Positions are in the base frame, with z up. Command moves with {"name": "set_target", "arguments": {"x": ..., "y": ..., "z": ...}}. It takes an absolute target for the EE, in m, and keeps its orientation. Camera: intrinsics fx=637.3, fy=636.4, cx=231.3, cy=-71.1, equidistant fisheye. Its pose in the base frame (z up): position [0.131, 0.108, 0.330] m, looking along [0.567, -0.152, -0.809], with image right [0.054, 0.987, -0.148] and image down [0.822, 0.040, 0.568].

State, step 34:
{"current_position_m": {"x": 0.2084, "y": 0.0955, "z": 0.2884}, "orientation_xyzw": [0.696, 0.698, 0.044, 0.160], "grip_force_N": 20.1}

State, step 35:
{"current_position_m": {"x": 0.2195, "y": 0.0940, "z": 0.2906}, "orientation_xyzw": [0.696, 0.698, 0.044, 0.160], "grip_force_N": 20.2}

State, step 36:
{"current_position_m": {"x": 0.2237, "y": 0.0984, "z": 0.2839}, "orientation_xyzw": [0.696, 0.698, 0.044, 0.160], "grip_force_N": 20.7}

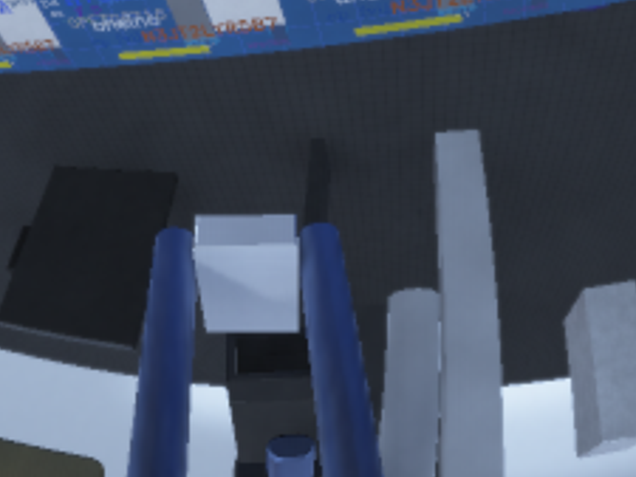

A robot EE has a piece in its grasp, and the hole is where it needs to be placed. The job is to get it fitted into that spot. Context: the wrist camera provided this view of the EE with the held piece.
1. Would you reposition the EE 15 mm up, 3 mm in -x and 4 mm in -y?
{"name": "set_target", "arguments": {"x": 0.2207, "y": 0.0944, "z": 0.2989}}
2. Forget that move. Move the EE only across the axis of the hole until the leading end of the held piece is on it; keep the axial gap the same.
{"name": "set_target", "arguments": {"x": 0.2237, "y": 0.1027, "z": 0.2829}}
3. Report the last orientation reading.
[0.696, 0.698, 0.044, 0.160]
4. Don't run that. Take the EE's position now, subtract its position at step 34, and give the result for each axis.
{"x": 0.0153, "y": 0.0029, "z": -0.0045}
